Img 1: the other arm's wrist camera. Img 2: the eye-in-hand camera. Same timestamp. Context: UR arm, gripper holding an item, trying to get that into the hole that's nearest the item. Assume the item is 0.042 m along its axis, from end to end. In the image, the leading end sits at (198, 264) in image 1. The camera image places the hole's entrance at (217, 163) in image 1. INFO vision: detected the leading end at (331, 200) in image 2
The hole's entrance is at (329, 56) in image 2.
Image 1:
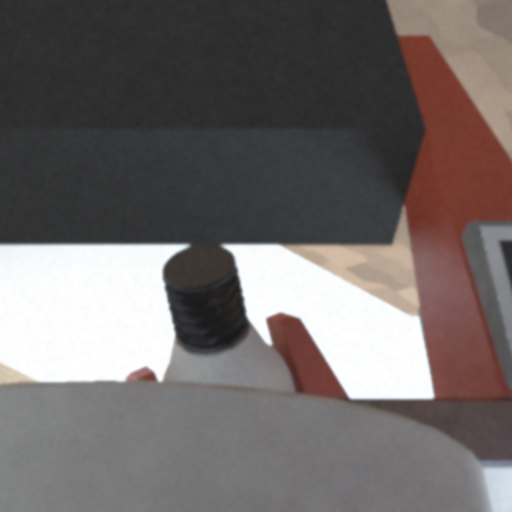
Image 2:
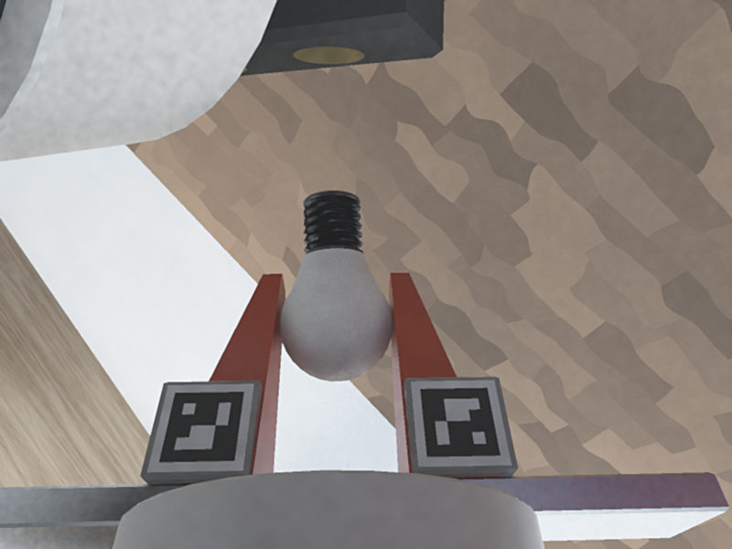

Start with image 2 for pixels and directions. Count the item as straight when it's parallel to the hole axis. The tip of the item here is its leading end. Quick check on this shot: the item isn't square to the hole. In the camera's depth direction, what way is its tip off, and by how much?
Away from the camera, 24.4°
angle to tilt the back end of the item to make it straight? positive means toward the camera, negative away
-24.4°
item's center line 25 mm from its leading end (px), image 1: (222, 378)
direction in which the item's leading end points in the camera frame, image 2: [-0.05, -0.97, 0.24]
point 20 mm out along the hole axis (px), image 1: (212, 244)
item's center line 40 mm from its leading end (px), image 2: (338, 370)
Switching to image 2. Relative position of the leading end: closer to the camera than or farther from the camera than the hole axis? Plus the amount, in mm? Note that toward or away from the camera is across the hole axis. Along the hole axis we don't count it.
farther, 4.4 mm
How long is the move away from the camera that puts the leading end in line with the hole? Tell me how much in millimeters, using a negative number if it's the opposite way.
-4.4
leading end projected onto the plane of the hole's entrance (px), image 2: (329, 60)
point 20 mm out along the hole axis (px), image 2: (330, 149)
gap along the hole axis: 31.6 mm
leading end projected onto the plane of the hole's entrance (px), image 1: (204, 143)
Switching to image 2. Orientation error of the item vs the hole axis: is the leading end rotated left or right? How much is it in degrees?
left, 1.1 degrees
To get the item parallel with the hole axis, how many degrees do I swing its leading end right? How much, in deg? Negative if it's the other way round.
+1.1
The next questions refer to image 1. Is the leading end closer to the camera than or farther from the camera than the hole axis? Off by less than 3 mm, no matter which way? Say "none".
farther
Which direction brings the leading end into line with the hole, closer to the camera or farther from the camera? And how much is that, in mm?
closer, 3.8 mm
